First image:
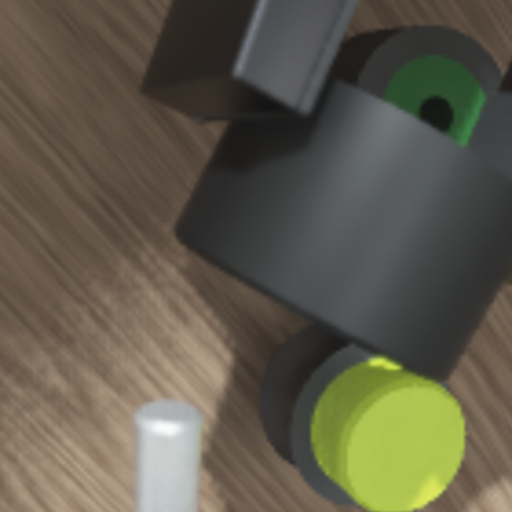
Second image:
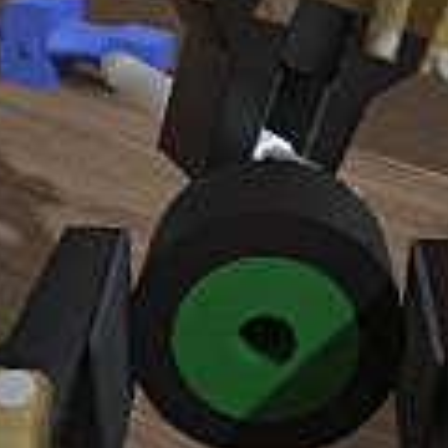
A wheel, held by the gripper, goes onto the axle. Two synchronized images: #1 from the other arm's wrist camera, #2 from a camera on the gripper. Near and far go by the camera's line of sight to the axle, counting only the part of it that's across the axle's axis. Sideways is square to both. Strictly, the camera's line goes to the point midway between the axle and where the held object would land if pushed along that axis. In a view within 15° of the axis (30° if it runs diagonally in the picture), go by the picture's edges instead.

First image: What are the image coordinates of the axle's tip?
[168, 411]

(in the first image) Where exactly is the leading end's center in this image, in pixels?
[309, 306]

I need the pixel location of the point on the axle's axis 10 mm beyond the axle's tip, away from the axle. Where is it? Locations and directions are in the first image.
[171, 320]

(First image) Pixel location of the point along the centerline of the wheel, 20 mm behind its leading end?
[396, 148]

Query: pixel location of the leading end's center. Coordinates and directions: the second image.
[268, 271]

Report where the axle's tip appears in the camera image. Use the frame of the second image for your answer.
[344, 208]

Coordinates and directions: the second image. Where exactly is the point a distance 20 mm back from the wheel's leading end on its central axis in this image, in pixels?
[266, 337]

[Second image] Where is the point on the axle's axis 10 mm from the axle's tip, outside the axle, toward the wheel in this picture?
[378, 229]

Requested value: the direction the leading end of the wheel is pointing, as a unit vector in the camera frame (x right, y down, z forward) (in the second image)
[-0.01, -0.32, 0.95]

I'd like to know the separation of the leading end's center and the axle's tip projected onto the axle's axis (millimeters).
9 mm

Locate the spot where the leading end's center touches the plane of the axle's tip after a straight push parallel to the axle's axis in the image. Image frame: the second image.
[242, 250]

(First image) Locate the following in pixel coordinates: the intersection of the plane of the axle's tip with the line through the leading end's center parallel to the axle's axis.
[302, 380]

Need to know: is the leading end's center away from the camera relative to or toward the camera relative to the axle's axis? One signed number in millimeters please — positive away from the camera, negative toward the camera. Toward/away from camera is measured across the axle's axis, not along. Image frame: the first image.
11

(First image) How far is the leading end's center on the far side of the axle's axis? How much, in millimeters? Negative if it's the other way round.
11

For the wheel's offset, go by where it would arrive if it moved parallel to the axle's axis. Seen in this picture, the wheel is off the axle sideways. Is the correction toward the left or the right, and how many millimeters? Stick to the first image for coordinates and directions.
Toward the left, 14 mm

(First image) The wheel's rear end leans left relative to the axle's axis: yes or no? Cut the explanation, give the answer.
No

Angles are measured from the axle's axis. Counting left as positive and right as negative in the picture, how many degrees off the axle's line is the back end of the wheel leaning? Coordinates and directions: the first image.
-24°

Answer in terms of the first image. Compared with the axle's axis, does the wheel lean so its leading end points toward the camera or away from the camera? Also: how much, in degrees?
Toward, 12°
